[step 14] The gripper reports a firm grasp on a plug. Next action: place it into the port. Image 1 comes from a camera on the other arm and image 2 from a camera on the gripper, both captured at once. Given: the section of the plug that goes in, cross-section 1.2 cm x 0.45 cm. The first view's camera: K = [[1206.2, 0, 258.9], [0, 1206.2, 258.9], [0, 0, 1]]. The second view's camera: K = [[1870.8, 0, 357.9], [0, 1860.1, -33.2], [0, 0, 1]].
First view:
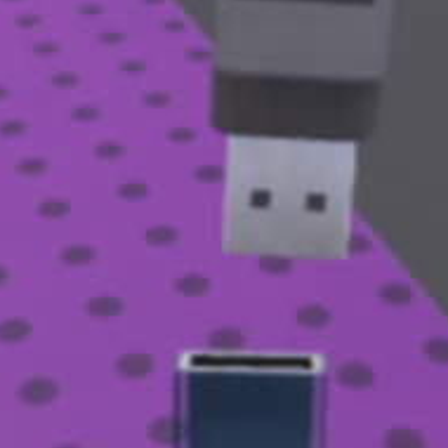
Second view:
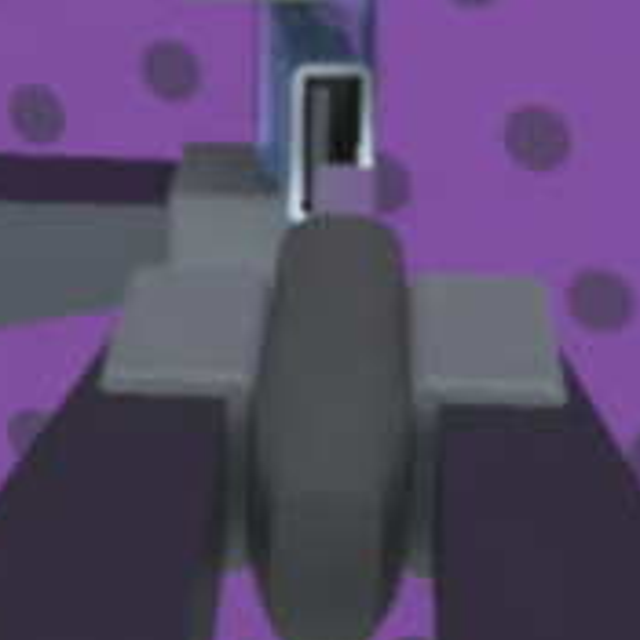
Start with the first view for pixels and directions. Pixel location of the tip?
(284, 250)
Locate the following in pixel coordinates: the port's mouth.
(251, 362)
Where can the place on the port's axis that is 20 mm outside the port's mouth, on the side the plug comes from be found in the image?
(254, 163)
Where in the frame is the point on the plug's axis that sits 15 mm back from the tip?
(294, 99)
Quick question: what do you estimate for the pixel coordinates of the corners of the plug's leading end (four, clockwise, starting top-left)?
(224, 240), (344, 247), (346, 261), (222, 254)
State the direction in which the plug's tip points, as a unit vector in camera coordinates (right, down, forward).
[-0.06, 0.95, 0.31]
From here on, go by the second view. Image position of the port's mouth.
(331, 145)
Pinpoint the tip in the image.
(343, 235)
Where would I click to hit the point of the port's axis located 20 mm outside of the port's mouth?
(356, 245)
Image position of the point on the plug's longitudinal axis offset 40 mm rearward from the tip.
(326, 550)
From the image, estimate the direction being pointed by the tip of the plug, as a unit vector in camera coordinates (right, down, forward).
[0.02, -0.31, 0.95]
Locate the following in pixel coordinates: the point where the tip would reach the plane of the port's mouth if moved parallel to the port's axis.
(330, 179)
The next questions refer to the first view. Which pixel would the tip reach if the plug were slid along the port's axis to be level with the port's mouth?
(281, 362)
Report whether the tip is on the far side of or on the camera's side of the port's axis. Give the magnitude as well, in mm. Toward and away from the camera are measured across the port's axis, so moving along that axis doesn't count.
0.0 mm
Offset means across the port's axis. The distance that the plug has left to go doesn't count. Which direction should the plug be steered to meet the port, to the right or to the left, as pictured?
It should be steered to the left.
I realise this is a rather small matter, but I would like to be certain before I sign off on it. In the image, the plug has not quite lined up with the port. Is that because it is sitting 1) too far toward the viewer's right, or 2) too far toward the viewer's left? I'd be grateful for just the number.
1
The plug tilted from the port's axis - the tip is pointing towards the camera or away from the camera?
away
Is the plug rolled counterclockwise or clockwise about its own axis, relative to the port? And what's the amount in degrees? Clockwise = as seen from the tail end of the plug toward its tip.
0°
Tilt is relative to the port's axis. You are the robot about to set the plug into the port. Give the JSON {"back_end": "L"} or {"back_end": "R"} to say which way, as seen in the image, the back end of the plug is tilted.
{"back_end": "R"}
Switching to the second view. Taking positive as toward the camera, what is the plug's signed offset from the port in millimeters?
-3.0 mm
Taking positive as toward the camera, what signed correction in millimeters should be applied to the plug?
+3.0 mm
